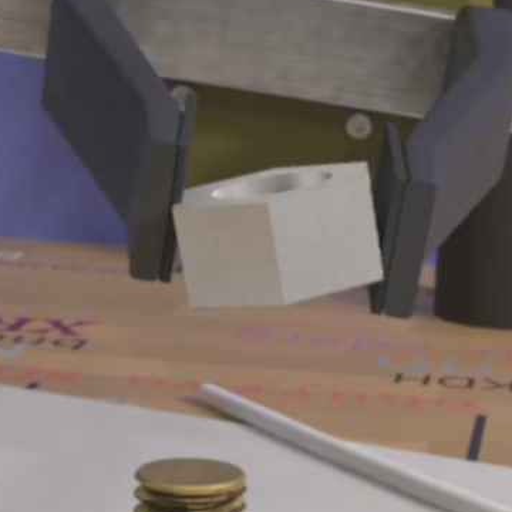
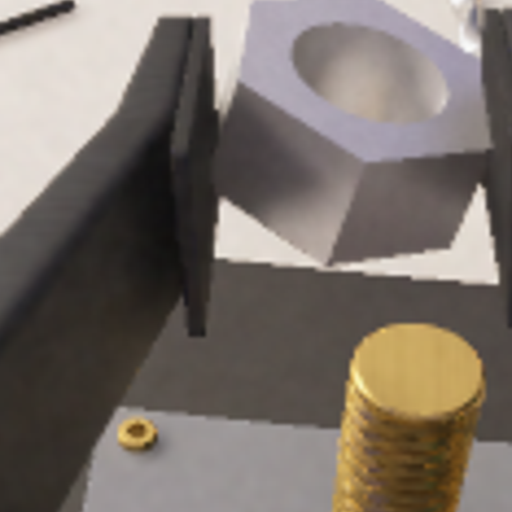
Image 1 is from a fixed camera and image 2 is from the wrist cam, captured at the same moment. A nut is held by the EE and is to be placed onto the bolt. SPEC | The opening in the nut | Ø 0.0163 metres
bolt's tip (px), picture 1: (190, 471)
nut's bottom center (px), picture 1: (288, 283)
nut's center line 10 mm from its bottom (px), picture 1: (276, 211)
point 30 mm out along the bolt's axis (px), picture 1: (196, 256)
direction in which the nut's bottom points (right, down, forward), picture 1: [0.15, 0.95, 0.27]
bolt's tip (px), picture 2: (419, 367)
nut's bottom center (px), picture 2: (331, 175)
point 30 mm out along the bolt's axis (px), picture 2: (454, 167)
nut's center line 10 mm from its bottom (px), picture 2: (359, 99)
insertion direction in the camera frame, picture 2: [-0.12, 0.83, 0.55]
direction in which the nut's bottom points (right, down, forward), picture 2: [-0.31, 0.81, 0.50]
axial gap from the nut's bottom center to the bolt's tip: 27.0 mm
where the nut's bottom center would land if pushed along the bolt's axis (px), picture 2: (311, 354)
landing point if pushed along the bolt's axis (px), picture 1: (280, 476)
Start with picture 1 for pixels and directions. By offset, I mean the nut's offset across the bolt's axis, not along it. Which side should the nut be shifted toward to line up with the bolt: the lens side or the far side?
the far side
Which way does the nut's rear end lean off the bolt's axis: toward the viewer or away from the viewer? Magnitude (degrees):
toward, 1°
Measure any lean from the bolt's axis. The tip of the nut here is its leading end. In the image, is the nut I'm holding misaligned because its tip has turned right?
Yes
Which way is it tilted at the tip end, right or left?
right
